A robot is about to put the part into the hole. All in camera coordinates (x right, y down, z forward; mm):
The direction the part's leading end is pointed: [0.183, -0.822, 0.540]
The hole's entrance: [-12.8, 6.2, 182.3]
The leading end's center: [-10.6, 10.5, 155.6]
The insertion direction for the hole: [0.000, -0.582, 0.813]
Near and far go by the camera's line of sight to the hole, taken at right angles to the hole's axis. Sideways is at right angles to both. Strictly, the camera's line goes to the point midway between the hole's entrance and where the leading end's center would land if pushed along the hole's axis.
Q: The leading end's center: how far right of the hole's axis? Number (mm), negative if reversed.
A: 0.8

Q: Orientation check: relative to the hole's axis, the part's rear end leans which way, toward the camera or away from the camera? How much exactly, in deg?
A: Away, 22 degrees

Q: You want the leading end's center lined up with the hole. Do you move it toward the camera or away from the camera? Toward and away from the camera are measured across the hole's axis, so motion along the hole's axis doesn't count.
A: Away

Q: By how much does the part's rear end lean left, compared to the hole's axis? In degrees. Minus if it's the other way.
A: 8
